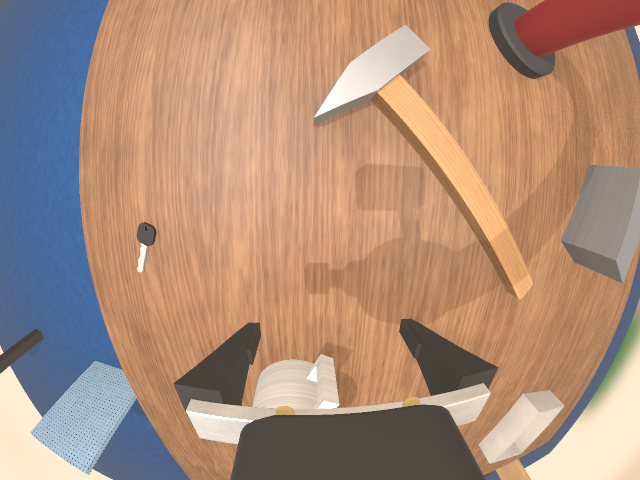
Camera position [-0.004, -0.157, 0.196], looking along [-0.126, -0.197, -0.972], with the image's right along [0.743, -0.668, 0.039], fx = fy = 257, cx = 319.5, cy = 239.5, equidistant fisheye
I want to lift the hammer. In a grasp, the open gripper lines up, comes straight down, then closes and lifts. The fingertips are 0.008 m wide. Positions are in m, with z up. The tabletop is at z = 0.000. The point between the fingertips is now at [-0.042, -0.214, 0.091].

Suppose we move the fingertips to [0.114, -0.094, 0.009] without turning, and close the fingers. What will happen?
A finger catches its edge, and pushes it aside.

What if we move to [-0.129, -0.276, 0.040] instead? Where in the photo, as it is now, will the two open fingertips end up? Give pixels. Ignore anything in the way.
[257, 394] and [337, 394]

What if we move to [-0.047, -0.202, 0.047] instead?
[254, 283] and [361, 282]

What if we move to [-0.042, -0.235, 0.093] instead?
[291, 356] and [421, 348]

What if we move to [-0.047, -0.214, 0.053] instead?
[266, 299] and [375, 297]

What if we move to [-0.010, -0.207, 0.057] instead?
[300, 254] and [415, 253]

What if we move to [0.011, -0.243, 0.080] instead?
[379, 290] and [486, 283]

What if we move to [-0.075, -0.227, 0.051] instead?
[253, 335] and [353, 334]
